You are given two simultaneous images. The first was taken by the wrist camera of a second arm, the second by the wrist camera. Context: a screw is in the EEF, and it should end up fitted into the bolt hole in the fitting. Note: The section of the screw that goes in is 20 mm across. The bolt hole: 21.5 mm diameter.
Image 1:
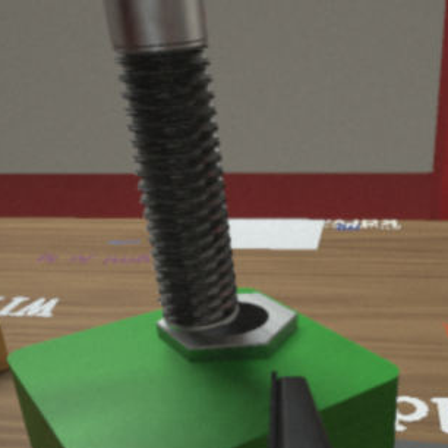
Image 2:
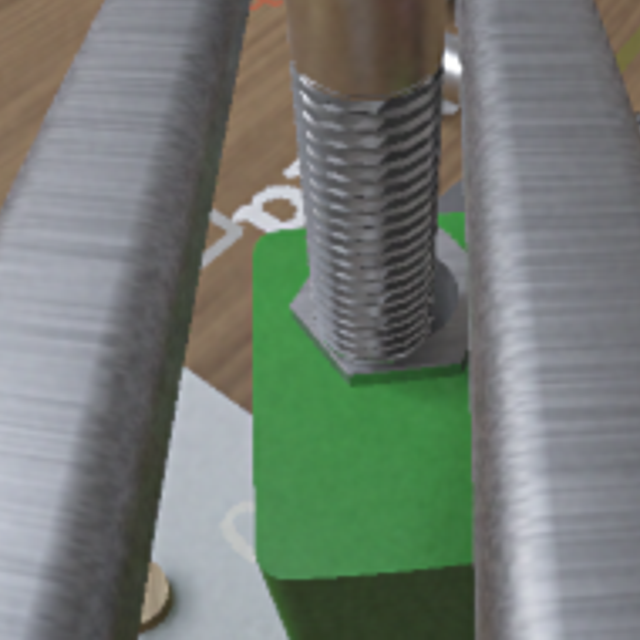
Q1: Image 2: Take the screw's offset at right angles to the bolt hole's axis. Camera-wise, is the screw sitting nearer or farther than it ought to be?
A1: nearer
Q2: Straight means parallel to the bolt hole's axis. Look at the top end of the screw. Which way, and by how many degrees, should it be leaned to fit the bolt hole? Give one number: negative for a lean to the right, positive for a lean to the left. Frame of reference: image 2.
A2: +2.4°
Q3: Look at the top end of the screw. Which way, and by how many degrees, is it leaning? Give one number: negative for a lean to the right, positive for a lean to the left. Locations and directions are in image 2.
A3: -2.4°
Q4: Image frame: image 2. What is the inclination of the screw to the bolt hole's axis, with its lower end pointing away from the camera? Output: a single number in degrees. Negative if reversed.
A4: 3.8
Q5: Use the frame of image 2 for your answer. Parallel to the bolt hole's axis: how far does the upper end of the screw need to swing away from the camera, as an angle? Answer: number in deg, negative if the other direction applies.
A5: 3.8
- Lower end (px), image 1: (201, 314)
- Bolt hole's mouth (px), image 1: (227, 317)
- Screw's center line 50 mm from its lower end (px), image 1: (170, 107)
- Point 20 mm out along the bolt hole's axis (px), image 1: (221, 241)
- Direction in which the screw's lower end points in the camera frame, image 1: [0.06, 0.85, 0.53]
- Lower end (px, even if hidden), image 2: (374, 317)
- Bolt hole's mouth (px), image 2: (395, 294)
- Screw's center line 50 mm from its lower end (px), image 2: (368, 112)
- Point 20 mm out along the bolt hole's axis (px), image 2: (389, 218)
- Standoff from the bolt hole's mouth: 0.9 mm
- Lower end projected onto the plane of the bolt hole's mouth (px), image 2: (374, 320)
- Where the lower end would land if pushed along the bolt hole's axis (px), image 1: (202, 317)
